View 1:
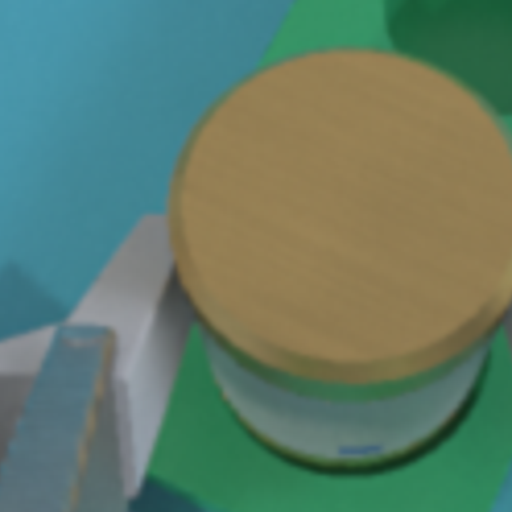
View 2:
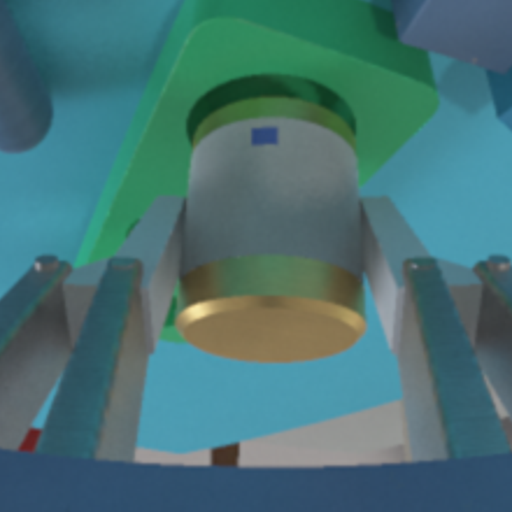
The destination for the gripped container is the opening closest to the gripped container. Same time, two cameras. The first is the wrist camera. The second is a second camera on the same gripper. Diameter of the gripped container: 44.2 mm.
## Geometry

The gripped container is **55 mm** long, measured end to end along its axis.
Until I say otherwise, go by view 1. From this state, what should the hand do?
It's lined up and straight, so push it straight in.
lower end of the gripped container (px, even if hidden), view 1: (344, 335)
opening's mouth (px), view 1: (350, 337)
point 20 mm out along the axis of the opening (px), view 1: (350, 302)
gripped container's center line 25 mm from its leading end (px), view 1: (347, 283)
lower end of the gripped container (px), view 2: (274, 144)
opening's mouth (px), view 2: (271, 132)
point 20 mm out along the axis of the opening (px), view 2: (270, 193)
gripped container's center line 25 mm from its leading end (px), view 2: (273, 224)
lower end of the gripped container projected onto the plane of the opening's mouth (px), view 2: (274, 130)
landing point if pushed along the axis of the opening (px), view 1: (344, 343)
